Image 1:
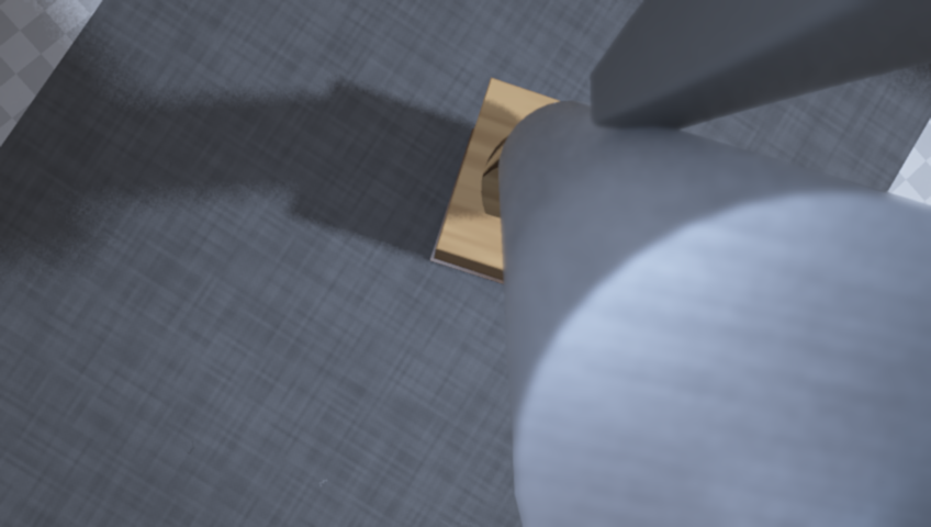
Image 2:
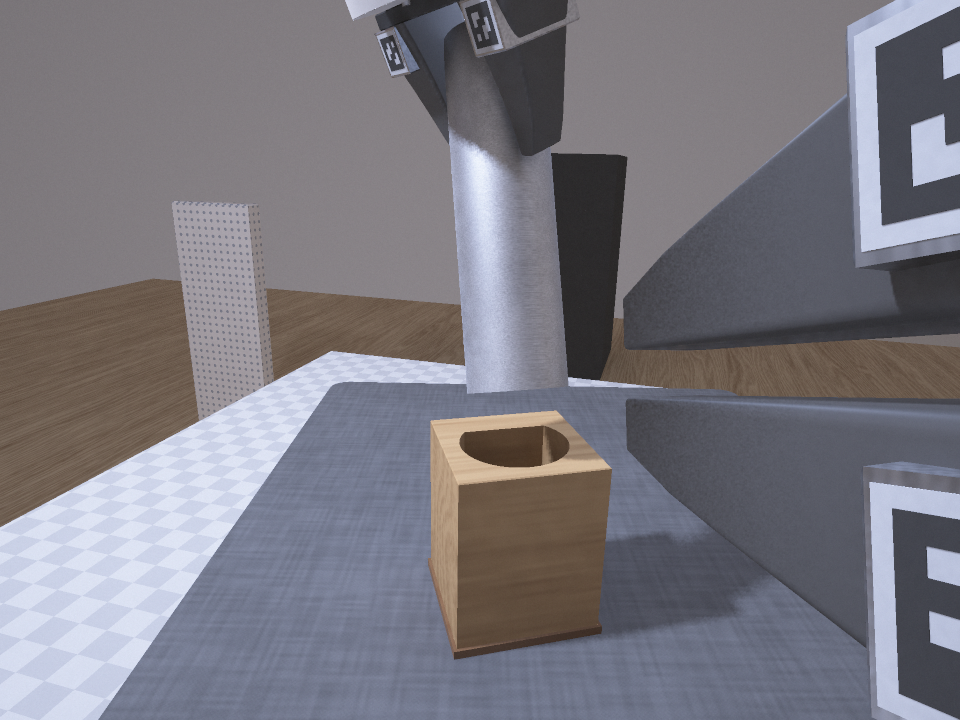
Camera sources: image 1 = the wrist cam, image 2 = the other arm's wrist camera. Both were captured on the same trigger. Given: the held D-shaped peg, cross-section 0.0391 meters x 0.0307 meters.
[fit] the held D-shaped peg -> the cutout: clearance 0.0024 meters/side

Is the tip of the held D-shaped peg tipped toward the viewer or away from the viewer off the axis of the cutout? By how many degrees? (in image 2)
toward, 19°
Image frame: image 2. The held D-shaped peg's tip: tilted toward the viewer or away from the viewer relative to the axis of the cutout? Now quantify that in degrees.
toward, 19°
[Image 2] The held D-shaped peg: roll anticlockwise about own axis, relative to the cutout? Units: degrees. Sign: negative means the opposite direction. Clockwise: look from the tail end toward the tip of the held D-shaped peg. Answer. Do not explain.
6
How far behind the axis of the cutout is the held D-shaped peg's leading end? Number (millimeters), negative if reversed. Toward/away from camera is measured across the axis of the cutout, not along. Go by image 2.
-1.6
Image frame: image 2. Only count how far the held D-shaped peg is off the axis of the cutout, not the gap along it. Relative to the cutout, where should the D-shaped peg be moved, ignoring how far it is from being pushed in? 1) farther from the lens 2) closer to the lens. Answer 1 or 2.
1
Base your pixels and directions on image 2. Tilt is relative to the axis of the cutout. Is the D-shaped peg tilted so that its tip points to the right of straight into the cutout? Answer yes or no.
yes
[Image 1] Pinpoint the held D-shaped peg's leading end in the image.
(567,171)
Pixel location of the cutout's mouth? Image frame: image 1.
(549,190)
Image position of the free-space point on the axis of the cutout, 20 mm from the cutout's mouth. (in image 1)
(563,179)
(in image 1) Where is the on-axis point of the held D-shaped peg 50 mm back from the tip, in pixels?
(595,209)
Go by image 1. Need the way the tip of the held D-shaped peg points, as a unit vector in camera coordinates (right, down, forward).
[0.04, -0.30, 0.95]
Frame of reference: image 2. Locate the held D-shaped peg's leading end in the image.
(517,389)
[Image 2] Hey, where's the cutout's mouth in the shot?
(514,442)
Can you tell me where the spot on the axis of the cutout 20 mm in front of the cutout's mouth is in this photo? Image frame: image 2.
(516,395)
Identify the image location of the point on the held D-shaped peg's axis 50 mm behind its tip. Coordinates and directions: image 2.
(508,261)
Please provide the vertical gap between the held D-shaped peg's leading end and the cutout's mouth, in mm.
22.9 mm
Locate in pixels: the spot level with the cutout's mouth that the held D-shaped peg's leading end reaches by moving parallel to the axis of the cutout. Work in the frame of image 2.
(515,444)
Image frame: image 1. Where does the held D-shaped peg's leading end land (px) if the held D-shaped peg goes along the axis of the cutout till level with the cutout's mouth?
(550,185)
